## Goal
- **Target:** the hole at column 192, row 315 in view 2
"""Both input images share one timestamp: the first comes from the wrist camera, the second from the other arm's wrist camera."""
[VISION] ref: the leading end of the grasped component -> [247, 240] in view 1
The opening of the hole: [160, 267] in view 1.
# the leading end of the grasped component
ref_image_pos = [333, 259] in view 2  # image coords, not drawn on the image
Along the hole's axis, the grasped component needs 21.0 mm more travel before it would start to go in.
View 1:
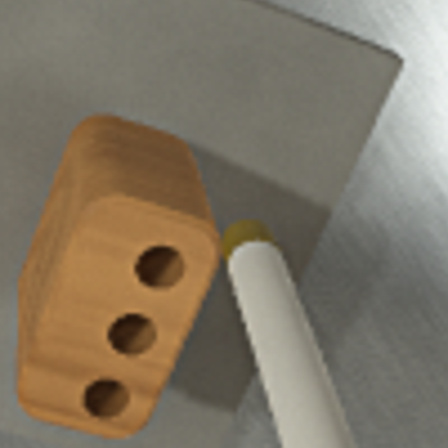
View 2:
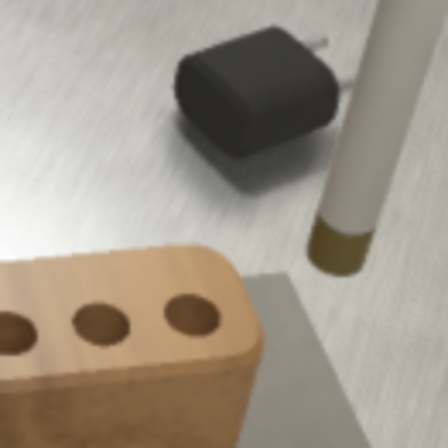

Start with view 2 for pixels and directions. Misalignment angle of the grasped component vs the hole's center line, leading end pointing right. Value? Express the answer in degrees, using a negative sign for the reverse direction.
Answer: 0
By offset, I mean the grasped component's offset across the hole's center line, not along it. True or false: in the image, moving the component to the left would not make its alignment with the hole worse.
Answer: True
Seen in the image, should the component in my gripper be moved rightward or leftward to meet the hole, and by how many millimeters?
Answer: Leftward, 21.7 mm
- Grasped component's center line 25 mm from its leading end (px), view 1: [267, 298]
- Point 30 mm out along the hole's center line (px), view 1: [174, 333]
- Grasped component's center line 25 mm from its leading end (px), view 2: [366, 153]
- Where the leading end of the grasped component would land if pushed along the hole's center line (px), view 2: [309, 339]
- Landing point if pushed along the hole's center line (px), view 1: [232, 199]
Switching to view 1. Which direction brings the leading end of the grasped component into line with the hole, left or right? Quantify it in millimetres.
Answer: 18.8 mm left
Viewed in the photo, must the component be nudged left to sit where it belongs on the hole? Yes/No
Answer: Yes
